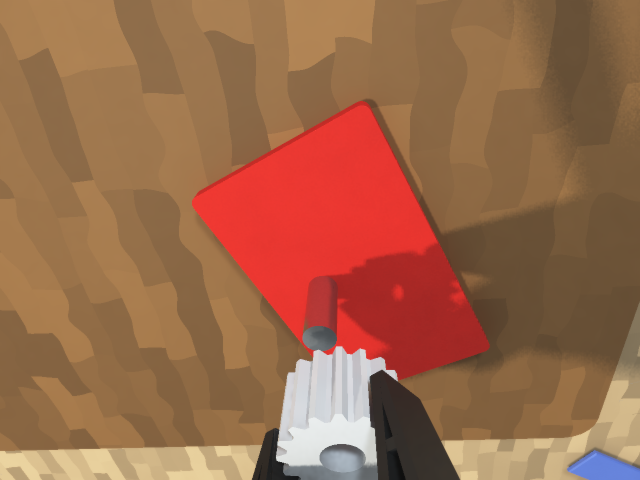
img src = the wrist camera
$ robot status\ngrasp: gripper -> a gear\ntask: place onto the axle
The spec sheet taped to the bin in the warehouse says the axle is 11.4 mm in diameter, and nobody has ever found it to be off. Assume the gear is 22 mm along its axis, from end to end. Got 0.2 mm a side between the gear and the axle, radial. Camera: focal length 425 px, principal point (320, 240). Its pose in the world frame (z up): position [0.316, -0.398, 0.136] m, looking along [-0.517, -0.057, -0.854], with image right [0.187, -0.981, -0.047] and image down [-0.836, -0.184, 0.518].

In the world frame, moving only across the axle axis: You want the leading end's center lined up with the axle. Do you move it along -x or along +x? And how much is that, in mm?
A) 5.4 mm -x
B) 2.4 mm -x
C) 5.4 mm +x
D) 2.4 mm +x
D
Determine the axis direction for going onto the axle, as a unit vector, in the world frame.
[0.00, 0.00, -1.00]
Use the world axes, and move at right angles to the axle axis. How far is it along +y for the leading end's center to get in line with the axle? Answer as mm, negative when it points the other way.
8.3
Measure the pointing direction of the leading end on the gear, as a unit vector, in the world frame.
[-0.02, 0.00, -1.00]
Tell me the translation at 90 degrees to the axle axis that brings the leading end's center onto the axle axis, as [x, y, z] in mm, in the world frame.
[2.4, 8.3, 0.0]
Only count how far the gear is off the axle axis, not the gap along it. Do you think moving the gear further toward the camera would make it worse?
No
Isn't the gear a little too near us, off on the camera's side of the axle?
No
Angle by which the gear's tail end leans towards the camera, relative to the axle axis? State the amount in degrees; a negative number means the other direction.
1
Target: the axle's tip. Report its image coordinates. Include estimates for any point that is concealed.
(319, 338)
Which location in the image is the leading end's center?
(342, 388)
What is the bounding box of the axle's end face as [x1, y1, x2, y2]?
[302, 325, 336, 351]
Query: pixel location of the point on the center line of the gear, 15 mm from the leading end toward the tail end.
(342, 433)
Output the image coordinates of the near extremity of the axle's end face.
(319, 325)
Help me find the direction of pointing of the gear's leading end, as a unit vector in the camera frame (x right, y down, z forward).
[0.04, -0.50, 0.87]
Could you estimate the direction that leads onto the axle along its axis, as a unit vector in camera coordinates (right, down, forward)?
[0.05, -0.52, 0.85]
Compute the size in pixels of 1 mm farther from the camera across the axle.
2.2
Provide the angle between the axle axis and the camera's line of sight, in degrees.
44
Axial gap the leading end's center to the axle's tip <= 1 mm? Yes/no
No
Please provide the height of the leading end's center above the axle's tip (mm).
16.5
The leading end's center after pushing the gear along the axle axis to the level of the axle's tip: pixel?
(342, 348)
